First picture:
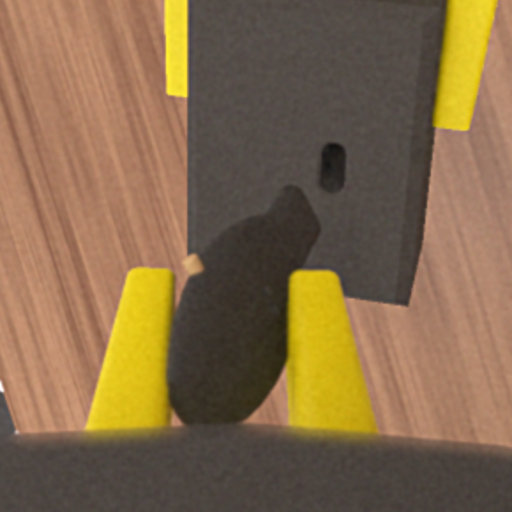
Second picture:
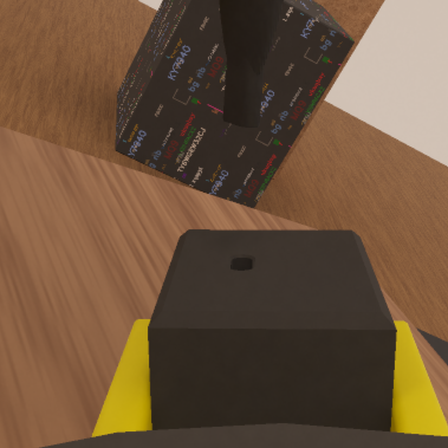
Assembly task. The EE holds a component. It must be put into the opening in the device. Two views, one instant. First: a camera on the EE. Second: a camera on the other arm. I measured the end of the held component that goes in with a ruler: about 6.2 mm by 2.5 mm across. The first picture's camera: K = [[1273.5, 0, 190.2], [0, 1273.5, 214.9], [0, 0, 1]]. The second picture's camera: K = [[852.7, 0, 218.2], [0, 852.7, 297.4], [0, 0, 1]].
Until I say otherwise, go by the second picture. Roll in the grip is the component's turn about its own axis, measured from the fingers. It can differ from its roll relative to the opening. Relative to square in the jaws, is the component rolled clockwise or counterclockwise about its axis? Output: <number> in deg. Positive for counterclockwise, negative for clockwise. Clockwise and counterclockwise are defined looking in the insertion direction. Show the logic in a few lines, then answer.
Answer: Across its tip, its midline runs from [231, 123] to [250, 123]
Square in the fingers, that would run from [229, 122] to [251, 124]
So it's rolled about 31° counterclockwise
So: 31

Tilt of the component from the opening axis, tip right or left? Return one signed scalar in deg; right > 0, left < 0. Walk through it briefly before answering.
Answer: Tip at [240, 123]
10 mm back along its center line: [247, 34]
If it were straight, that would be at [240, 34]
The difference has a component of 6.9 px right
At about 8.86 px/mm, that's 6.9 / 8.86 = 0.8 mm
Its rear end leans asin(0.8 / 10) = 5° that way, so its tip points left
So: -5

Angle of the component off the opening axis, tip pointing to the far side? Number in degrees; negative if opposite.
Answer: 0

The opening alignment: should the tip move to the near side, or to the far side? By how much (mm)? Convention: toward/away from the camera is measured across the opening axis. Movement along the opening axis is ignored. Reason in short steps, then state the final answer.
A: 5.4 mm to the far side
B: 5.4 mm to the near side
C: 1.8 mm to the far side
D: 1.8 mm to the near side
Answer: The second picture: tip at [240, 123], opening at [241, 262]
The first picture: tip at [301, 210], opening at [332, 169]
Let g be the gap along the axis, d the offset away from the second picture's camera, and s the offset to the right in the second picture
s ≈ 0.0 mm
In the second picture it looks 16.2 mm out along the axis: 0.96 g + 0.3 d = 16.2
In the first picture it looks 4.8 mm out along the axis: 0.5 g + 0.83 d + 0.24 s = 4.8
Solving: g = 18.6 mm, d = -5.4 mm
So: A

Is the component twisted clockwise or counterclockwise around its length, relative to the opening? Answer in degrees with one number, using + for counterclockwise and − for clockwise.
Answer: 31

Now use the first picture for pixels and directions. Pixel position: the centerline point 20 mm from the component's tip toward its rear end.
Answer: [236, 324]

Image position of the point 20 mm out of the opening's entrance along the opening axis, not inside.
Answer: [296, 264]

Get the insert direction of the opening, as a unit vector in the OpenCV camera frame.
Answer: [0.27, -0.49, 0.83]

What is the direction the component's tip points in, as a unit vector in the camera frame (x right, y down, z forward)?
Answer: [0.34, -0.48, 0.81]

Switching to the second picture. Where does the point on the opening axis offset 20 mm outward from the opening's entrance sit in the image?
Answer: [241, 105]

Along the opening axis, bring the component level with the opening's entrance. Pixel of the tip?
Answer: [241, 274]

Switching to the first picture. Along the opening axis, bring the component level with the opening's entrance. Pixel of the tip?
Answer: [334, 127]

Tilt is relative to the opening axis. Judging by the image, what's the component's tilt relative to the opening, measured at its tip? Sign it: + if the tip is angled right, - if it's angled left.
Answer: 4°
